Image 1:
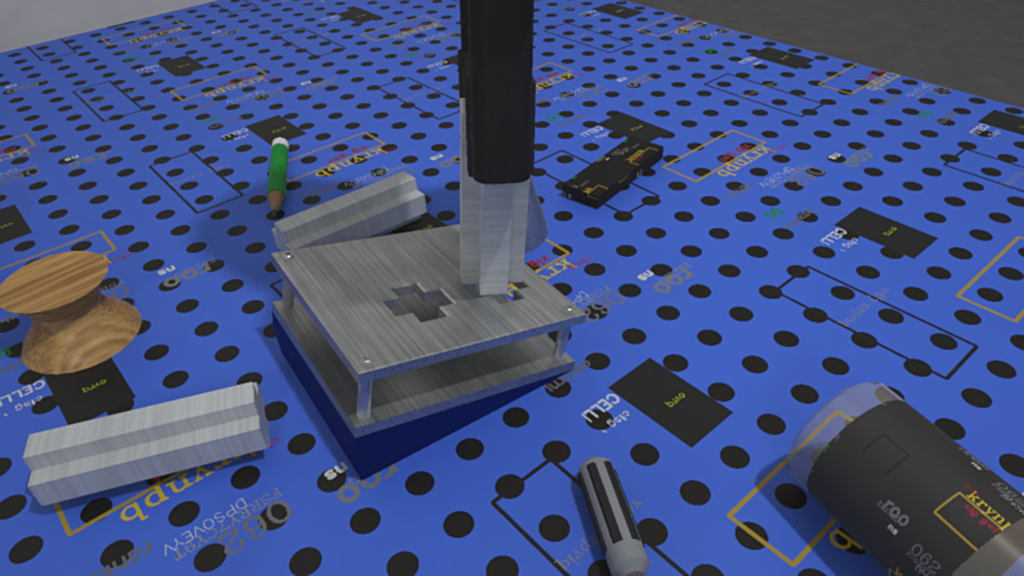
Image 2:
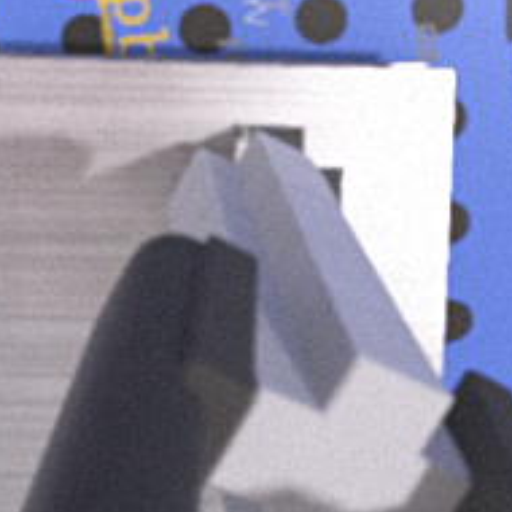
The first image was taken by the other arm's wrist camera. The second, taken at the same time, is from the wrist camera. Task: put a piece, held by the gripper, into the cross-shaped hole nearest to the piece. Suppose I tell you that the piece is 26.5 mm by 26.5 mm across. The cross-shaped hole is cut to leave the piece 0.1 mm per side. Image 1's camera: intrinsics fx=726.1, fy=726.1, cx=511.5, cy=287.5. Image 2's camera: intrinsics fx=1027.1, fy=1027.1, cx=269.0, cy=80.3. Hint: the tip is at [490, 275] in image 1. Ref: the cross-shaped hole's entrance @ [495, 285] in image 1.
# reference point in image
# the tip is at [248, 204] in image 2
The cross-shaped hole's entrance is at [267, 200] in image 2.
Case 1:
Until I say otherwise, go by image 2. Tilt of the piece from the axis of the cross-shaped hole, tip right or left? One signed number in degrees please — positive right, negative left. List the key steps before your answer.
Tip at [248, 204]
50 mm back along its center line: [292, 336]
If it were straight, that would be at [258, 267]
The difference has a component of 34.8 px right
At about 7.48 px/mm, that's 34.8 / 7.48 = 4.7 mm
Its tail end leans asin(4.7 / 50) = 5° that way, so its tip points left
=> -5
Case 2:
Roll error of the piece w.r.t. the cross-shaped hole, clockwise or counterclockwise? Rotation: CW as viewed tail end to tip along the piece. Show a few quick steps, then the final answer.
Across its tip, its midline runs from [214, 263] to [282, 144]
Matched to the cross-shaped hole, that would run from [245, 270] to [251, 137]
So it's rolled about 27° clockwise
=> Clockwise
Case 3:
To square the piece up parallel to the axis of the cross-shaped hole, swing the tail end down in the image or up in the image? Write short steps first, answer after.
Tip at [248, 204]
50 mm back along its center line: [292, 336]
If it were straight, that would be at [258, 267]
The difference has a component of 72.1 px down in the image
At about 7.41 px/mm, that's 72.1 / 7.41 = 9.7 mm
Its tail end leans asin(9.7 / 50) = 11° that way, so its tip points up in the image
=> Up
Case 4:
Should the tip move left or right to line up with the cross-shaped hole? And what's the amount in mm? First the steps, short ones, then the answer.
Tip at [248, 204], cross-shaped hole at [267, 200]
Gap along the axis ≈ 3.1 mm
Pushed straight in, it lands at [247, 202]
Its miss has a component of 20.1 px left
Scale that way ≈ 5.43 px/mm
Offset = 20.1 / 5.43 = 3.7 mm
=> 3.7 mm right
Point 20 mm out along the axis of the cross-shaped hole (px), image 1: [501, 244]
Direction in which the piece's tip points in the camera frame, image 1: [-0.05, 0.75, 0.66]
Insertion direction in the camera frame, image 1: [-0.15, 0.85, 0.50]
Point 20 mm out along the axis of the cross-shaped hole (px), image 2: [273, 219]
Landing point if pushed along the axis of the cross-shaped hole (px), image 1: [489, 281]
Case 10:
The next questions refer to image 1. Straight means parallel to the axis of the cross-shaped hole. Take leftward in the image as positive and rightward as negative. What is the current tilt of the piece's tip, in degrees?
-5°
